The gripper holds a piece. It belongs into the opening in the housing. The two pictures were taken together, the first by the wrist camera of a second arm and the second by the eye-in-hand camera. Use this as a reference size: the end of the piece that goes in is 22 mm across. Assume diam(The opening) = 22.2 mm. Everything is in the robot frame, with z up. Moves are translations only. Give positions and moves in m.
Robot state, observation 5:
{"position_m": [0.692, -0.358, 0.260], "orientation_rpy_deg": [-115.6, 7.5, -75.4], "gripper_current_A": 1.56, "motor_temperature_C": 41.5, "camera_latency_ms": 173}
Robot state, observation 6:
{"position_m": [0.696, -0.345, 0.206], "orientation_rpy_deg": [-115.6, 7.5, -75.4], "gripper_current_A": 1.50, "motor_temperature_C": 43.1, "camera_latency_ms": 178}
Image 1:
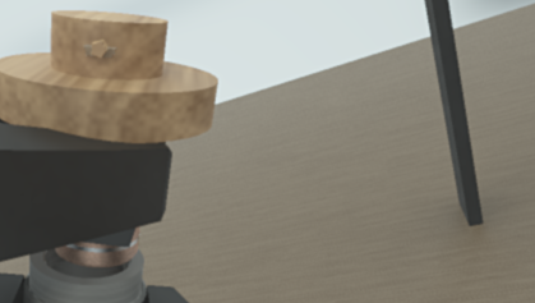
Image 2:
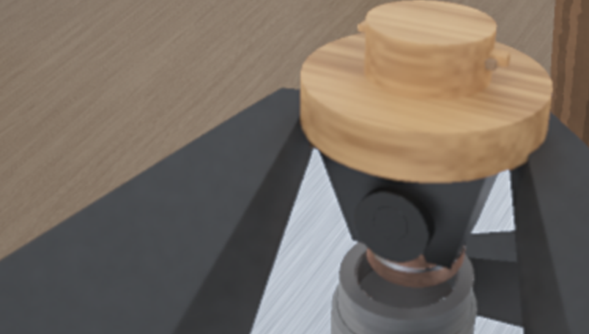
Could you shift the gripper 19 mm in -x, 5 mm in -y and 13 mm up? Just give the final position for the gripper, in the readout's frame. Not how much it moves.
[0.677, -0.350, 0.219]
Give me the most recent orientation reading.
[-115.6, 7.5, -75.4]
